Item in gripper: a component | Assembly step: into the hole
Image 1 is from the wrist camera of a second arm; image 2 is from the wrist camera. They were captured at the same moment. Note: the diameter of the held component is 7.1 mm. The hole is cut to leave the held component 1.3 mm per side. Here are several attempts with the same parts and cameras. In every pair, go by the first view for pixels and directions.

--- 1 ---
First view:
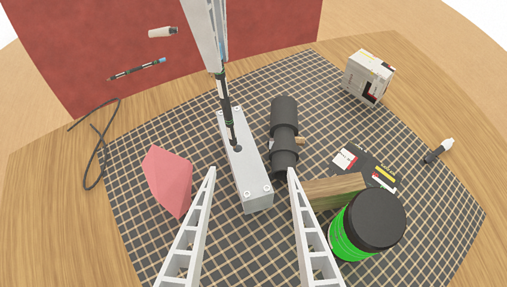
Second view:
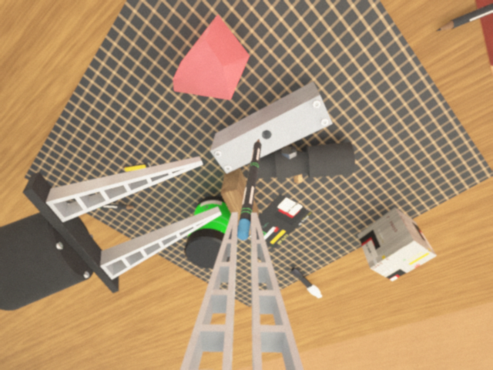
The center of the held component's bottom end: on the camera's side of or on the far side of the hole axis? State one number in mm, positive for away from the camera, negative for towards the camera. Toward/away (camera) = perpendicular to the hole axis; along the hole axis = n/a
-6.7
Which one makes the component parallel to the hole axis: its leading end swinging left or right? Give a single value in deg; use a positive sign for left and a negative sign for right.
+1
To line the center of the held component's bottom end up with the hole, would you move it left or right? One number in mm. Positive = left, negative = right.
-2.8
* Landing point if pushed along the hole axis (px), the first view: (235, 154)

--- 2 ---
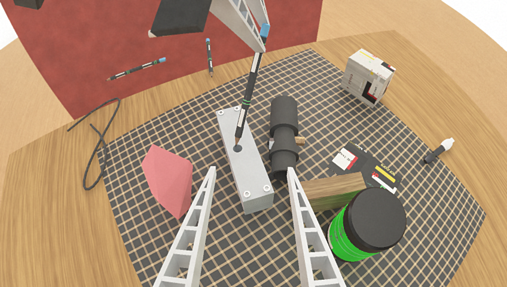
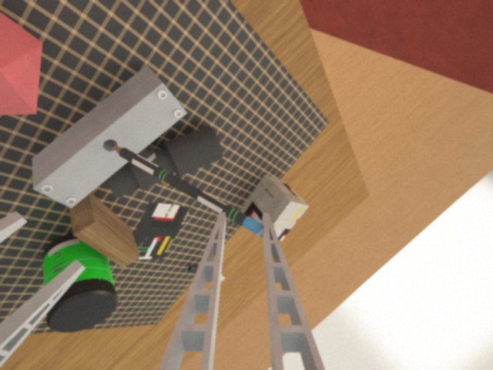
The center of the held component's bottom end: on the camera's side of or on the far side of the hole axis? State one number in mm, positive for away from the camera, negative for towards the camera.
+0.7
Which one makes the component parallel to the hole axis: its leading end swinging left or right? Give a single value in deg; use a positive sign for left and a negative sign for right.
-19
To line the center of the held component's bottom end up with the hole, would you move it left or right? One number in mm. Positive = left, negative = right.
-1.7
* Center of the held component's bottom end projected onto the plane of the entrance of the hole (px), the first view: (235, 148)

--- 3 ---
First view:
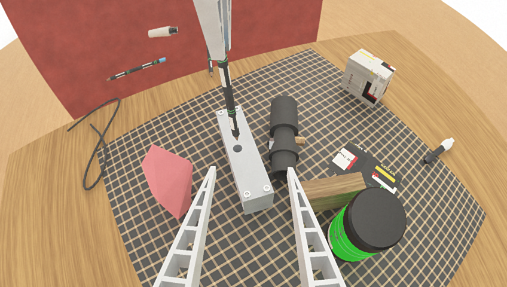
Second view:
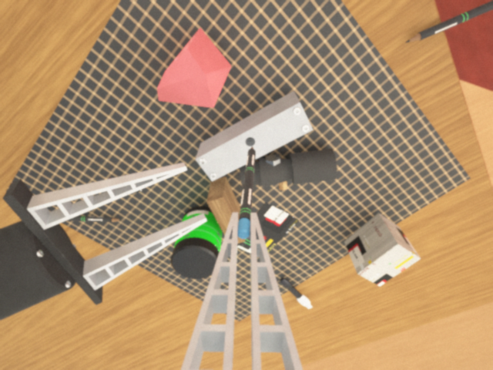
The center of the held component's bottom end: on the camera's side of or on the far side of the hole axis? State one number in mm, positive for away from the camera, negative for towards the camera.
+1.8
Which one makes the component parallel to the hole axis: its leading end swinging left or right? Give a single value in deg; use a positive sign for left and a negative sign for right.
+2
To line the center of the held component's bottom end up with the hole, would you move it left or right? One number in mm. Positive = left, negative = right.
+0.7
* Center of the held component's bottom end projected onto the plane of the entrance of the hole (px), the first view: (238, 146)

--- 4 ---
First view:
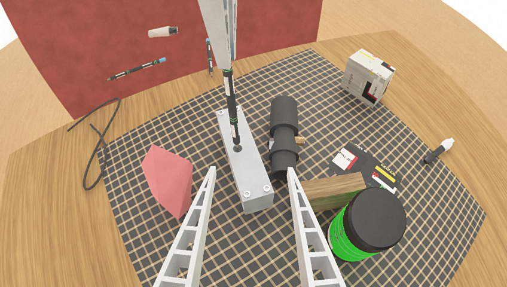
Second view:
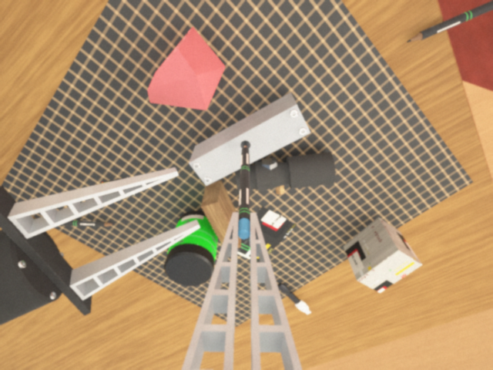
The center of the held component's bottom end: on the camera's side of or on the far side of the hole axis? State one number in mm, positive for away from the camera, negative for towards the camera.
0.0
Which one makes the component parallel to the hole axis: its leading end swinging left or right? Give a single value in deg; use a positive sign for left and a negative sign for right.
0
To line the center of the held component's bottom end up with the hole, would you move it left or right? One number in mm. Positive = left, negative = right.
0.0
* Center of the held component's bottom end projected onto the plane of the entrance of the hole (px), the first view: (237, 148)

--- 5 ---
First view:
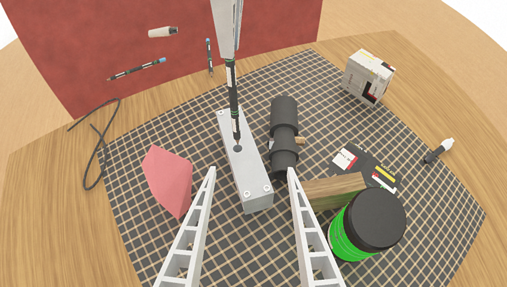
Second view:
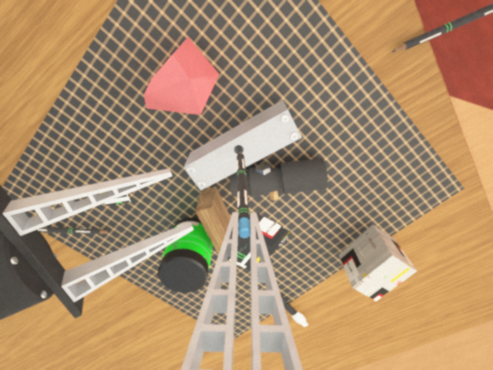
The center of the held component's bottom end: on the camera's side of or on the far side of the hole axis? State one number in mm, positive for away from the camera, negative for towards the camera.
+1.4
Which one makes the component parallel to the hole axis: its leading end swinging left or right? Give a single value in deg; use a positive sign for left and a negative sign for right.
-1
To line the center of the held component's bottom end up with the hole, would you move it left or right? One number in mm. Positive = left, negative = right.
+0.8
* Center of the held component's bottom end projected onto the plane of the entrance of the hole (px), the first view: (238, 147)

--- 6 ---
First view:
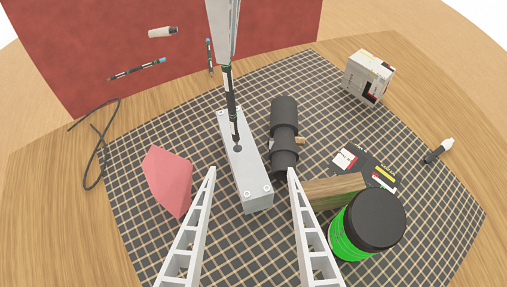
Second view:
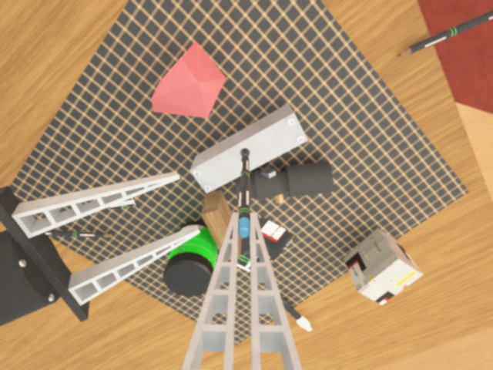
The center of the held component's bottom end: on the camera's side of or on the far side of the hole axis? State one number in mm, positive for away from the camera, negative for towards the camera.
+0.4
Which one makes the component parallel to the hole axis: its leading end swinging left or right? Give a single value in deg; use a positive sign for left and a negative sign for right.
0
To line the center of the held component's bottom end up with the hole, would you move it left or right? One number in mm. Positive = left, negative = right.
-0.2
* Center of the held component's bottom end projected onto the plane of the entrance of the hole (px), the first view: (237, 148)
